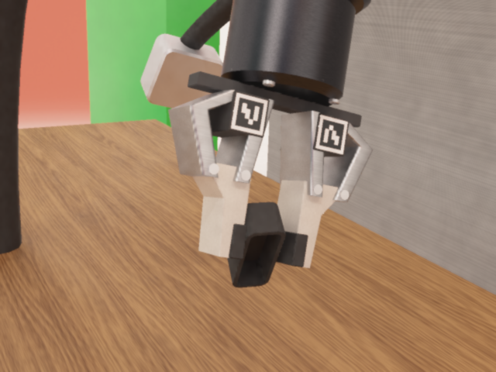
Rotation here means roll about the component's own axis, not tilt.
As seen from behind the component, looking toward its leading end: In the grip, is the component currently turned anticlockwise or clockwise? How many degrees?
Clockwise, 18°
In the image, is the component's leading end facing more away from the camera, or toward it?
Toward
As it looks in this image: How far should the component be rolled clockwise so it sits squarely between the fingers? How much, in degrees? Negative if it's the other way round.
+18
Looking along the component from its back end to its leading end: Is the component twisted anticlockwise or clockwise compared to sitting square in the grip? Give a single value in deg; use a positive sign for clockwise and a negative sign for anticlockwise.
+18
